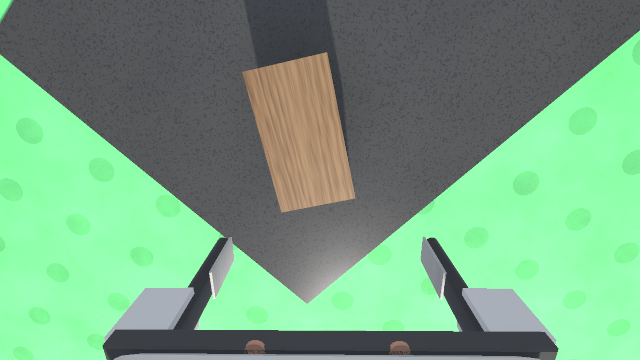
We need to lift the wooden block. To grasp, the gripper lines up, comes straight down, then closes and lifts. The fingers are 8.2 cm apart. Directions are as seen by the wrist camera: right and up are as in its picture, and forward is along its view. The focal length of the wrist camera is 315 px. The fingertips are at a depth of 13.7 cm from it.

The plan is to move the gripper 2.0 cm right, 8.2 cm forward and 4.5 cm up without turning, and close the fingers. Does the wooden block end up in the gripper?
No.

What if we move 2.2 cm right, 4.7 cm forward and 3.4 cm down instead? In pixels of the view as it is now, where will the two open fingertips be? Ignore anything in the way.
(292, 288) and (433, 288)

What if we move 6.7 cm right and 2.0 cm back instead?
(397, 259) and (619, 260)
